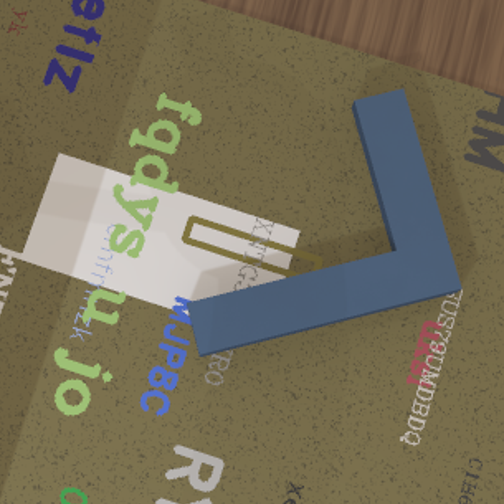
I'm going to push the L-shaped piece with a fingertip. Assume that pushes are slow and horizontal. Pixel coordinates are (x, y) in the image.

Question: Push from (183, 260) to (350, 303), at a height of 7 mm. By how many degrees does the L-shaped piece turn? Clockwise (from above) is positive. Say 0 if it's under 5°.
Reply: -26
